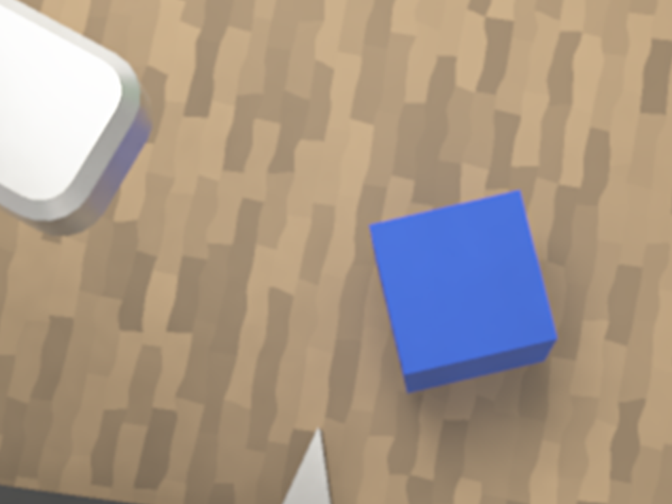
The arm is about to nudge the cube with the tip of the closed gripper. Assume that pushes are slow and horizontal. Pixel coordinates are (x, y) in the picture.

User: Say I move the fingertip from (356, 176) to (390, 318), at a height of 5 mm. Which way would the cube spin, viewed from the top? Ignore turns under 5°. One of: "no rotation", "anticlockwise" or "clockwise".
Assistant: anticlockwise
